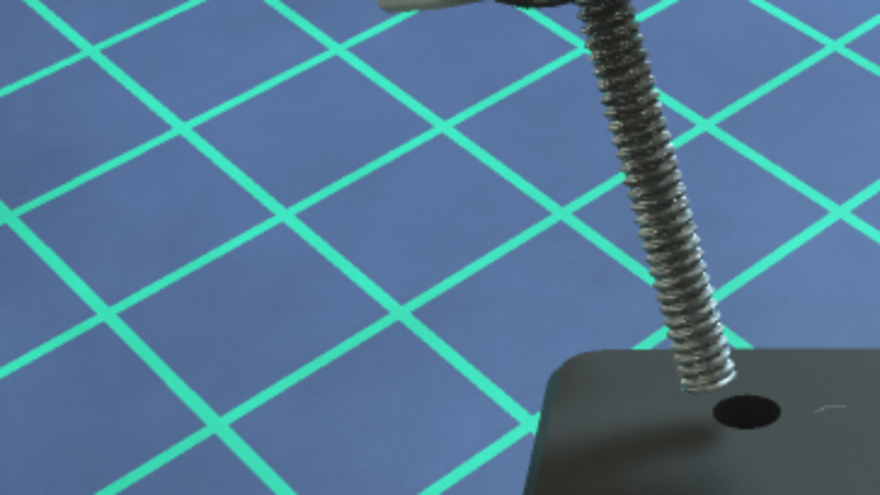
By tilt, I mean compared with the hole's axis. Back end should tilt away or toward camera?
toward

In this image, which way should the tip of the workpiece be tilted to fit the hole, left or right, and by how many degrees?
Left, 14 degrees

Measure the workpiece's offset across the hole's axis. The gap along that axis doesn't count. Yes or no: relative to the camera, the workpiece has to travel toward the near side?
No

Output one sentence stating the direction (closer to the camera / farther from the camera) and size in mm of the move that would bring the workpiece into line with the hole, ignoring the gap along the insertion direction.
Move it 2.1 mm farther from the camera.

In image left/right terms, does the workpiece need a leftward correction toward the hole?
No

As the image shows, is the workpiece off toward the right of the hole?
No

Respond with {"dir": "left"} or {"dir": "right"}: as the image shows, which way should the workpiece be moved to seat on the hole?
{"dir": "right"}
